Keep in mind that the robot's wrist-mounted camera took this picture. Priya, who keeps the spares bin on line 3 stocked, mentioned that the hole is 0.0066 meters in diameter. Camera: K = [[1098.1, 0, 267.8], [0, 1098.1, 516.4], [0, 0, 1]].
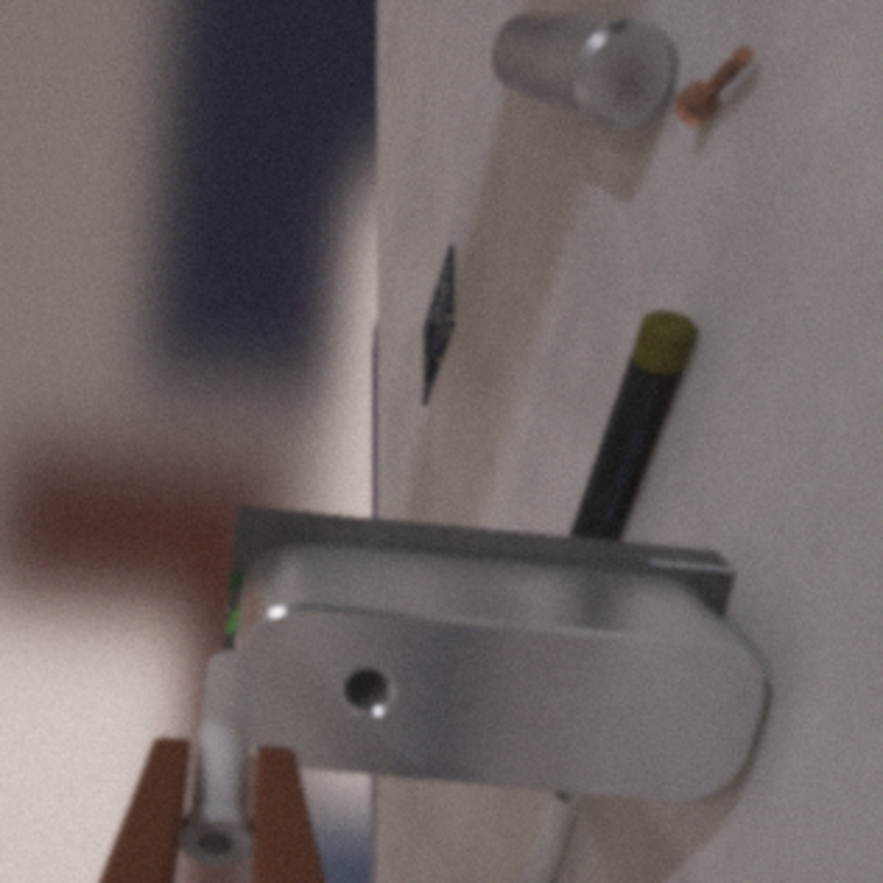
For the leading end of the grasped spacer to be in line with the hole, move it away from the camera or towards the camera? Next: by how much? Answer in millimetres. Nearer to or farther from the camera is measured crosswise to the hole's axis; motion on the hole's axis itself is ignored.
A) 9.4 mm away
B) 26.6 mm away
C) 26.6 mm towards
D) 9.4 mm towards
A

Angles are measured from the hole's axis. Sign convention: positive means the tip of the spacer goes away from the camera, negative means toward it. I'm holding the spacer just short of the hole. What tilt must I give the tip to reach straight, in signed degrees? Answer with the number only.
15

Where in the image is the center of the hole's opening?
(367, 692)

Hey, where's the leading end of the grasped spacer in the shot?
(231, 667)

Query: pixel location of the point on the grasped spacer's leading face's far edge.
(233, 684)

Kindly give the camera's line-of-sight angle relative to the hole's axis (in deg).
31

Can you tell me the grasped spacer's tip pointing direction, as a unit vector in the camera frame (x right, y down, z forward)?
[0.03, -0.60, 0.80]

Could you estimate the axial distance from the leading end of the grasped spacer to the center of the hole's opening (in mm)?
7.9

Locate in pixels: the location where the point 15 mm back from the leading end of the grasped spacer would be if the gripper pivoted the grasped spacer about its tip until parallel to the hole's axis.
(226, 729)

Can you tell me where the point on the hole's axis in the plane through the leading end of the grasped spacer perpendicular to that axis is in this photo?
(372, 722)

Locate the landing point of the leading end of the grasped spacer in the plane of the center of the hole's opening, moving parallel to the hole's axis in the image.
(232, 639)

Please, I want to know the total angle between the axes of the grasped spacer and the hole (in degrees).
16
